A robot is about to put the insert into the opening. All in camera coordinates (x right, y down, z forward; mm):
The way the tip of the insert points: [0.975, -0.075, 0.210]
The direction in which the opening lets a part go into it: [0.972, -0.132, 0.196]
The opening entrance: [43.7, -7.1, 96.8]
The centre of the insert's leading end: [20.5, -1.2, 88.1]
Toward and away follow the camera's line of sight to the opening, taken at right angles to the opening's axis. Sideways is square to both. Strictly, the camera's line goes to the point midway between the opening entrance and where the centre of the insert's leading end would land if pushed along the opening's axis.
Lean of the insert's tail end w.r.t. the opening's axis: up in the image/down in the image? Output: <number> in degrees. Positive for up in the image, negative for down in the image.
3
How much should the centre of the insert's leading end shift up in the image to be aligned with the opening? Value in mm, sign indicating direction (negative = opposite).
2.7
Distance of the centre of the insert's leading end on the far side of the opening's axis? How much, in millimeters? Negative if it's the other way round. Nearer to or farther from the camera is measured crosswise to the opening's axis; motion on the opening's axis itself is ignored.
-3.9
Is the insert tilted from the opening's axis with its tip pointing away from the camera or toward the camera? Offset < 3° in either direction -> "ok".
ok
